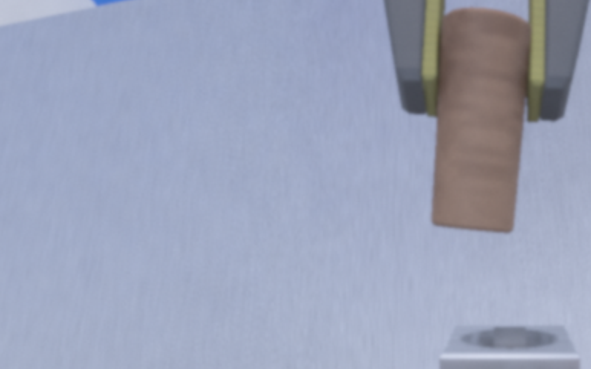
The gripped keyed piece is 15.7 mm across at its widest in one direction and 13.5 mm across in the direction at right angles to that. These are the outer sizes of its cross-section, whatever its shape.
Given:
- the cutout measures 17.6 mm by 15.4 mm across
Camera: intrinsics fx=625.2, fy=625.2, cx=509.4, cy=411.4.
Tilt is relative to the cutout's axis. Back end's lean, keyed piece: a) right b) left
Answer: a
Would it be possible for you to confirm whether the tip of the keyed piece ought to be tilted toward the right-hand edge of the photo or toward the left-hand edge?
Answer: It ought to be tilted toward the right-hand edge.
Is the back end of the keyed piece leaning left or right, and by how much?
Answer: Right, 6°
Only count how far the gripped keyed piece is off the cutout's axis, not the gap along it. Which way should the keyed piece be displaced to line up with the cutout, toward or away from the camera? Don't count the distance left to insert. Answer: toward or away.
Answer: toward
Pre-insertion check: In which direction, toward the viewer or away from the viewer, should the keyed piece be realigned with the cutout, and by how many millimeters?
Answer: Toward the viewer, 11 mm
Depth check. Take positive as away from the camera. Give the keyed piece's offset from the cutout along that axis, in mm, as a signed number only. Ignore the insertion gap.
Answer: +11
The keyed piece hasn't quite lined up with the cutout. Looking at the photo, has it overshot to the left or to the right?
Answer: It has overshot to the left.
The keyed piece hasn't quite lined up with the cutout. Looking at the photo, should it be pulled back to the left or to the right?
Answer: It should be pulled back to the right.
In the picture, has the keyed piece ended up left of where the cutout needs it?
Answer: Yes
